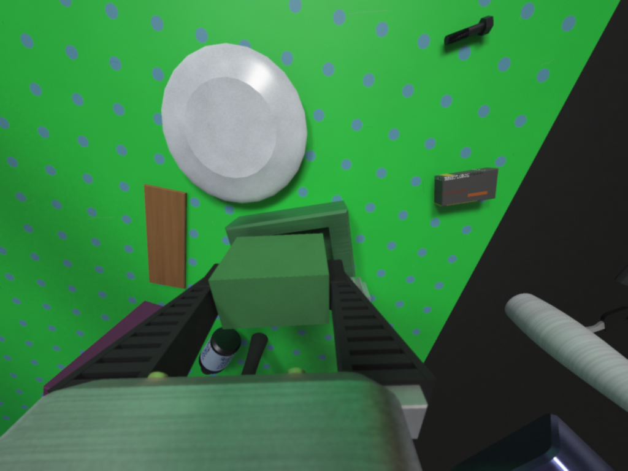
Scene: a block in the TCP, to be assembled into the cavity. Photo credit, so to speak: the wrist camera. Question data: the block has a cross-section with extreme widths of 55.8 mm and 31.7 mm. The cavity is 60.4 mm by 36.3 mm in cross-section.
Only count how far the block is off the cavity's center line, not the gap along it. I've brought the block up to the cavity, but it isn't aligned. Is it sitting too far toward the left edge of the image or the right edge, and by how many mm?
The left edge, 5.5 mm
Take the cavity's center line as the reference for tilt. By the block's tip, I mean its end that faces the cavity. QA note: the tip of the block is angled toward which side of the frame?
Left
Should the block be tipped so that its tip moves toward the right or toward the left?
Its tip should move toward the right.
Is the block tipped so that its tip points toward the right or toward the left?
Its tip points toward the left.
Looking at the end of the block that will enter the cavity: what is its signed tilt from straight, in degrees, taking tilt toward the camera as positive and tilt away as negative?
4°
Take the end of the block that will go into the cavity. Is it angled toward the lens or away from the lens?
Toward the lens
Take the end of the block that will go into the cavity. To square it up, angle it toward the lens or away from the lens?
Away from the lens
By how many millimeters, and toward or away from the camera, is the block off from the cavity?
2.2 mm toward the camera.
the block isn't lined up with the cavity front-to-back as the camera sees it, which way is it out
forward, toward the camera
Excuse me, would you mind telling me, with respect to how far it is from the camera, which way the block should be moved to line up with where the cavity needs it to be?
Farther from the camera
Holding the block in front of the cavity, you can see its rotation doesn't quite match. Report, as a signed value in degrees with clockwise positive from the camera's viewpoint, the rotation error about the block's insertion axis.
+7 degrees
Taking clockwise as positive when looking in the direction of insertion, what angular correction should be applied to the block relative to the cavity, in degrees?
-7°
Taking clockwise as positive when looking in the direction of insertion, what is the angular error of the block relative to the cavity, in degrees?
7°
